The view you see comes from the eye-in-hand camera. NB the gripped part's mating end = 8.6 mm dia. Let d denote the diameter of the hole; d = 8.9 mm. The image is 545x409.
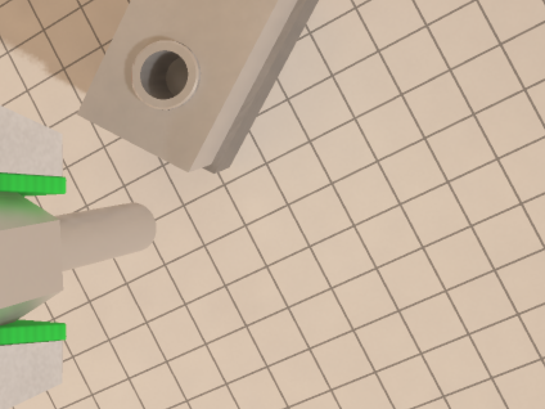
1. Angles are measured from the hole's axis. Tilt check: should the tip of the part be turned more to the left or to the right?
left

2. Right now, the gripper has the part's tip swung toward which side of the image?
Right

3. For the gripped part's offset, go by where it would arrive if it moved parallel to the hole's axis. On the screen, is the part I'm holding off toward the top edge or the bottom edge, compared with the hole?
bottom

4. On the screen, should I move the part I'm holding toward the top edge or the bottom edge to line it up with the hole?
top

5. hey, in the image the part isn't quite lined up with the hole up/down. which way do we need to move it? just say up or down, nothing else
up

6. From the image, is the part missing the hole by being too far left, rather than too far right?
Yes

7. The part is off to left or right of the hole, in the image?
Left

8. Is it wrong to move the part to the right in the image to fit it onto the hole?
No
